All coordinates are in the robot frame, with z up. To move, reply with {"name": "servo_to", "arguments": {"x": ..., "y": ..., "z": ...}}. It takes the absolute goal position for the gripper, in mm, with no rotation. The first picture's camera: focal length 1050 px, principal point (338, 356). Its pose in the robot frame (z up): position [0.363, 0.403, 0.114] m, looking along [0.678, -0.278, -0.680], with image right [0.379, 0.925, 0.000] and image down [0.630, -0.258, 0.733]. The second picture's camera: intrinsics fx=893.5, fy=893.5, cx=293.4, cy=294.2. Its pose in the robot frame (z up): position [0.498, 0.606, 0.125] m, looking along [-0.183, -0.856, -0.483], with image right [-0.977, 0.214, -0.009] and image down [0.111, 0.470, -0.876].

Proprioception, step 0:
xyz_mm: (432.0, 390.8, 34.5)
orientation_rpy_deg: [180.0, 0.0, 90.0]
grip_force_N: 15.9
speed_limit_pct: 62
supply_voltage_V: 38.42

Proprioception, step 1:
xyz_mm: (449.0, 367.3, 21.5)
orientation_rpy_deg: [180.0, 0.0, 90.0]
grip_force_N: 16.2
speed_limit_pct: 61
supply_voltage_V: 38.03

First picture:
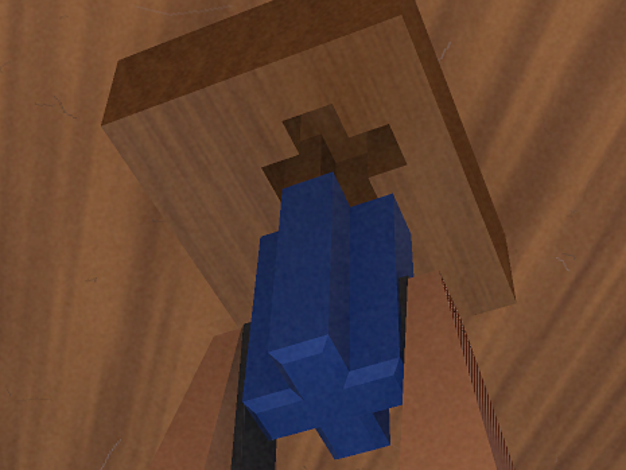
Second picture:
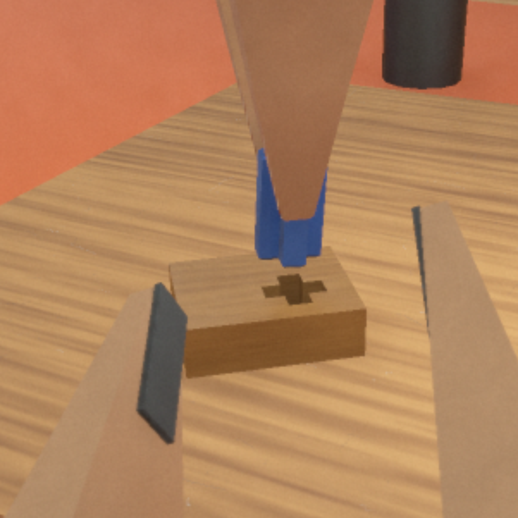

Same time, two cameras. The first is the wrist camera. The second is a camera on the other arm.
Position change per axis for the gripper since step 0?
(17.0, -23.5, -13.0)

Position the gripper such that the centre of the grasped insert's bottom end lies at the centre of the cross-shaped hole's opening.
{"name": "servo_to", "arguments": {"x": 447.1, "y": 367.8, "z": 9.8}}
